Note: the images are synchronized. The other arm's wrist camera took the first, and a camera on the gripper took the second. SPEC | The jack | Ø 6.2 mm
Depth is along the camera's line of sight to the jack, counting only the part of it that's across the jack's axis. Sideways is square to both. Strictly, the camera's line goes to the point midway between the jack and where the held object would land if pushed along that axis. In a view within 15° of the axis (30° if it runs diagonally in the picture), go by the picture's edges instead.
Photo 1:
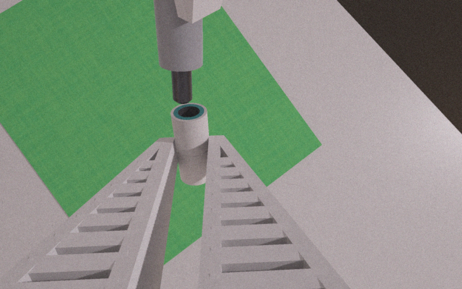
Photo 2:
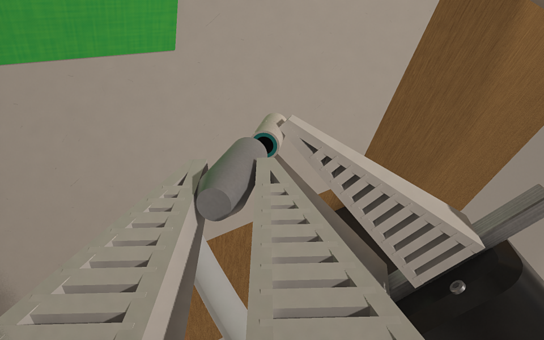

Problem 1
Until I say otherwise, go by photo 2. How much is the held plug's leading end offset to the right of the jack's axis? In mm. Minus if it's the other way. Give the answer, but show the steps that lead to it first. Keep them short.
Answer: Tip at (255, 146), jack at (264, 145)
Gap along the axis ≈ 2.4 mm
Pushed straight in, it lands at (256, 144)
Its miss has a component of 7.2 px to the left
Scale that way ≈ 3.03 px/mm
Offset = 7.2 / 3.03 = 2.4 mm
=> -2.4
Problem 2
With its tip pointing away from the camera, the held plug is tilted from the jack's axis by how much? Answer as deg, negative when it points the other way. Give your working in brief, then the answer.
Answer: Tip at (255, 146)
30 mm back along its center line: (233, 176)
If it were straight, that would be at (231, 184)
The difference has a component of 7.8 px nearer to the camera
At about 3.49 px/mm, that's 7.8 / 3.49 = 2.2 mm
Its tail end leans asin(2.2 / 30) = 4° that way, so its tip points further from the camera
=> +4
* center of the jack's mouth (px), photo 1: (188, 111)
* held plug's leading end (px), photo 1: (182, 100)
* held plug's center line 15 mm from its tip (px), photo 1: (180, 48)
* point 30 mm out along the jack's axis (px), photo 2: (243, 182)
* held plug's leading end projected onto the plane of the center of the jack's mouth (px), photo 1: (183, 108)
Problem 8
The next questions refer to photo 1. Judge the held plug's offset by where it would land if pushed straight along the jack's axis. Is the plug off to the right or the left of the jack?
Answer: It's off to the left.
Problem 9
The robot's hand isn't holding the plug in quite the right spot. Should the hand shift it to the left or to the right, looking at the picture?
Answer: It should shift it to the right.
